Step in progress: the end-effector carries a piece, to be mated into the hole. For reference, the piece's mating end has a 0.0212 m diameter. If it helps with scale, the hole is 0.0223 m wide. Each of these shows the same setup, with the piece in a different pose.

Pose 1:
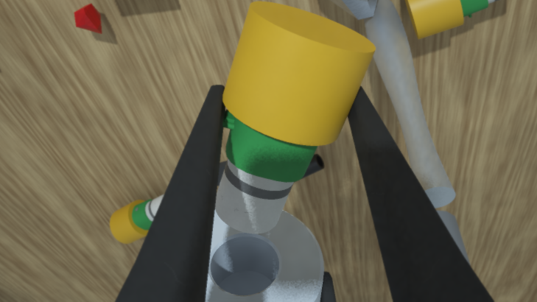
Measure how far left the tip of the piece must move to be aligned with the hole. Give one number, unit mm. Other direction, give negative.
0.8
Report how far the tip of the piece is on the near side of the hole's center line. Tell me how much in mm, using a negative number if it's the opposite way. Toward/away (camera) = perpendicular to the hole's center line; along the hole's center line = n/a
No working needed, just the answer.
-8.2
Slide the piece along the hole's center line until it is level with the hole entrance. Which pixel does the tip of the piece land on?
(246, 241)

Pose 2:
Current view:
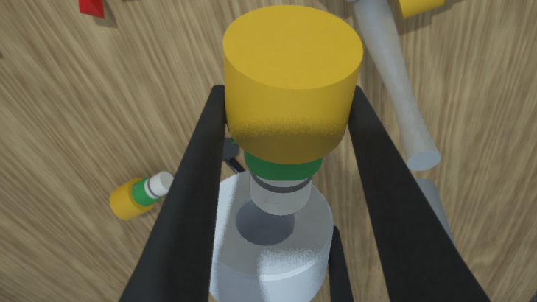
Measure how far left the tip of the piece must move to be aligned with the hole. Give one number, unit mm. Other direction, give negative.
4.7
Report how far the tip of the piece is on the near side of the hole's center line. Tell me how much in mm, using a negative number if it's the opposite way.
1.1
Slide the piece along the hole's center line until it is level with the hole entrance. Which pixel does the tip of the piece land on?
(278, 221)

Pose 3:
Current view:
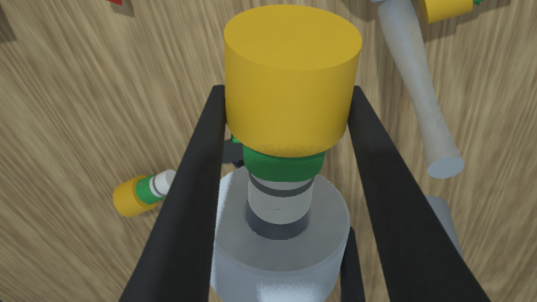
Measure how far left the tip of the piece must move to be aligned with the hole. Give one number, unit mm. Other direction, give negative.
0.2
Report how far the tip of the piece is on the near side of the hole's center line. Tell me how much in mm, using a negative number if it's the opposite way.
0.4
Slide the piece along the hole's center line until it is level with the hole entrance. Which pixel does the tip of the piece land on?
(278, 213)

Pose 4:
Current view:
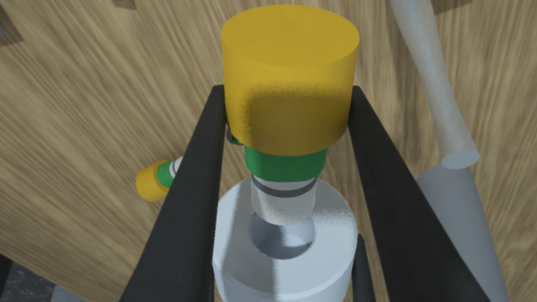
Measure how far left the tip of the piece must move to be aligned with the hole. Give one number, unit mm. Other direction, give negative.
0.2
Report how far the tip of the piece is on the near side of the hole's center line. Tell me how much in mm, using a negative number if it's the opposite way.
-4.5
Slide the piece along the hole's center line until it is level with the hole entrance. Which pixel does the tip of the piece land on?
(283, 217)

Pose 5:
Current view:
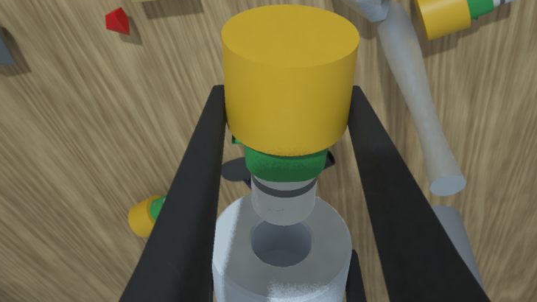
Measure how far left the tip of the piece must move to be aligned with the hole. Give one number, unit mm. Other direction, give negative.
0.0
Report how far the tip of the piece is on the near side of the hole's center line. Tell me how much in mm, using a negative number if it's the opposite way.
0.0
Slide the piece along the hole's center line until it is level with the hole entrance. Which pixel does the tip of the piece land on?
(281, 239)

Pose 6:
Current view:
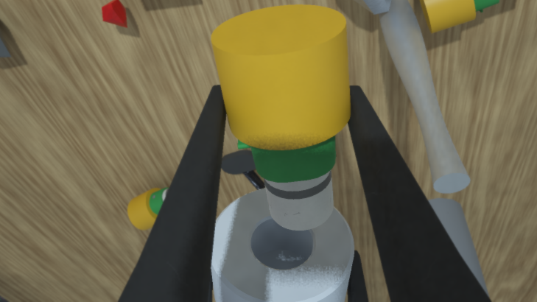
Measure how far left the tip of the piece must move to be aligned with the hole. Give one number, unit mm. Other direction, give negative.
5.9
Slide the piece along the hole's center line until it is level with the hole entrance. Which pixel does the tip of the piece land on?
(298, 241)

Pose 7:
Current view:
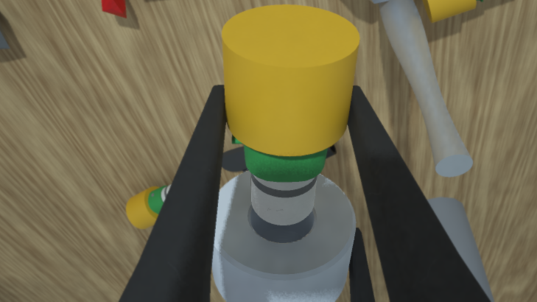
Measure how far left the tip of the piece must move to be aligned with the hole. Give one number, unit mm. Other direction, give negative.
0.0
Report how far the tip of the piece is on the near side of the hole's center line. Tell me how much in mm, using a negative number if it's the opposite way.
0.1
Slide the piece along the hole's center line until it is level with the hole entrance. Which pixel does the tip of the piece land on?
(282, 215)

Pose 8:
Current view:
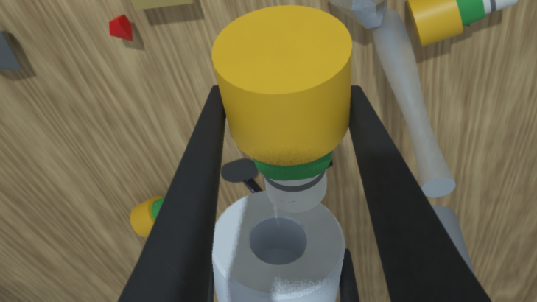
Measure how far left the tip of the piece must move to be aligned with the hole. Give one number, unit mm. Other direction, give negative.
5.6
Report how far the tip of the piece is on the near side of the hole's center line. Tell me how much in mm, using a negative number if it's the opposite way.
-1.0
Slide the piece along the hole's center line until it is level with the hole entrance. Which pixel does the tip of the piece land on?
(293, 237)
